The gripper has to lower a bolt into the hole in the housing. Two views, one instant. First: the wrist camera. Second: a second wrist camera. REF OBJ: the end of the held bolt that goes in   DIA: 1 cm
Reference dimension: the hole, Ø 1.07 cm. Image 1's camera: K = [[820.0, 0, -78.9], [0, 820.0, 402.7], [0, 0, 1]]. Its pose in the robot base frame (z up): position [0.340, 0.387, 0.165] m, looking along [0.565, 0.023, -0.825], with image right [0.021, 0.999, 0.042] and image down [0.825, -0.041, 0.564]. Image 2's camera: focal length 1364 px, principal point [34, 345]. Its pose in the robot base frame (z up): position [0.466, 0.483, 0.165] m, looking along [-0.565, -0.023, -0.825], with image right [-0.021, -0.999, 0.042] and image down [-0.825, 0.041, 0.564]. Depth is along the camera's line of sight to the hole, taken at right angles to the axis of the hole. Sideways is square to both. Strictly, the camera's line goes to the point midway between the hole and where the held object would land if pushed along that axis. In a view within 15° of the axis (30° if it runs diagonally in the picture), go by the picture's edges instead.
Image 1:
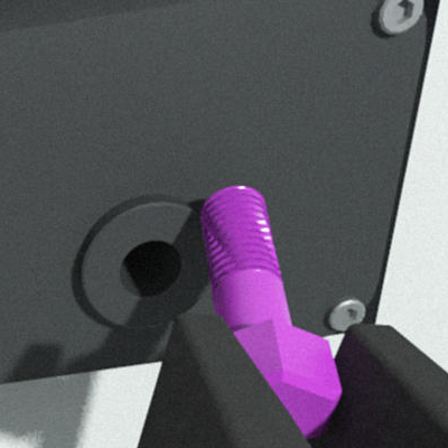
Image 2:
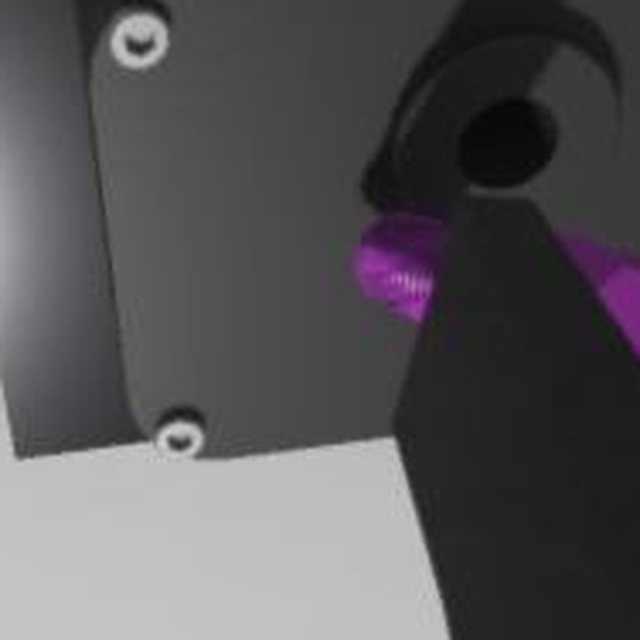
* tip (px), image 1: [232, 209]
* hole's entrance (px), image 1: [150, 269]
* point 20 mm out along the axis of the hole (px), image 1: [186, 325]
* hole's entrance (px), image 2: [508, 144]
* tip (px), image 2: [396, 255]
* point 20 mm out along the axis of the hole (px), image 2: [579, 241]
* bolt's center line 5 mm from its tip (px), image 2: [417, 265]
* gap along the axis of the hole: 2.6 mm
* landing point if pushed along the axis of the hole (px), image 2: [390, 243]
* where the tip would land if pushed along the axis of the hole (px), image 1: [226, 203]

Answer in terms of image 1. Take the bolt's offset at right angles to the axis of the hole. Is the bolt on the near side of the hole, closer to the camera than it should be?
Yes

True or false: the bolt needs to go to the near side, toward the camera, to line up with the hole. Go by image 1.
False

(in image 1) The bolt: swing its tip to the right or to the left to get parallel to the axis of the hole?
left

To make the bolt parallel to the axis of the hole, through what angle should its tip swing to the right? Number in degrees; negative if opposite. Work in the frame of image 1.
-19

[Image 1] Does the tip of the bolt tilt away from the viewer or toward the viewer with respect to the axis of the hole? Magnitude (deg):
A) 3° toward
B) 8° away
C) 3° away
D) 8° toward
D
